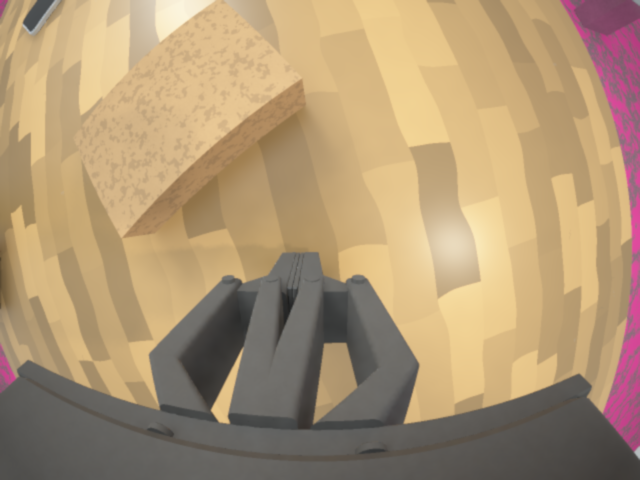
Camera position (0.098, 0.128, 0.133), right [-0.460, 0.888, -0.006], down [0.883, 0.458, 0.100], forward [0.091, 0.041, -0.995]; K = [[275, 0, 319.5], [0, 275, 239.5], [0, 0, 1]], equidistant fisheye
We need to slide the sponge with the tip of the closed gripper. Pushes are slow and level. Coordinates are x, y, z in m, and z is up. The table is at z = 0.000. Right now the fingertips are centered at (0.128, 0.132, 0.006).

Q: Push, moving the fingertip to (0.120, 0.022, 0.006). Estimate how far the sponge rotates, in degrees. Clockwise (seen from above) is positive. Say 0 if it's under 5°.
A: 40
